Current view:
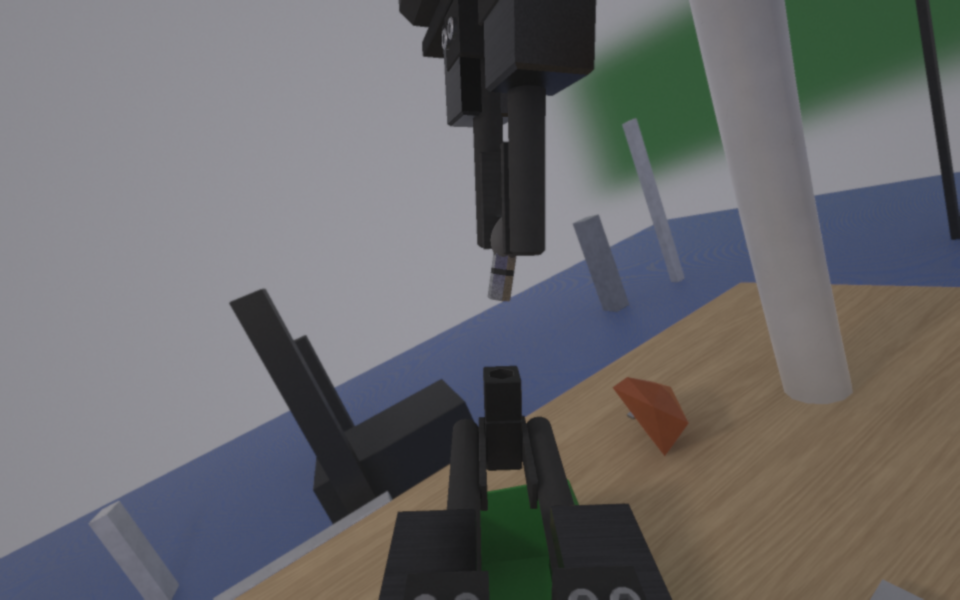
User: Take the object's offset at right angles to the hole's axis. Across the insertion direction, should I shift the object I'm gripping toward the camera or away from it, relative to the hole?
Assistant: I should shift it toward the camera.
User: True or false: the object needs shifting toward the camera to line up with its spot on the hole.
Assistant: True
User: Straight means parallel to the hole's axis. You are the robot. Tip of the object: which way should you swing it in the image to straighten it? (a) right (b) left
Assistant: a
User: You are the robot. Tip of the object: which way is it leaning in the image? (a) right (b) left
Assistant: b
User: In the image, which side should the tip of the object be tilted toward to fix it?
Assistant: Right
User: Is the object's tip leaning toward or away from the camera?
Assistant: It's leaning toward the camera.
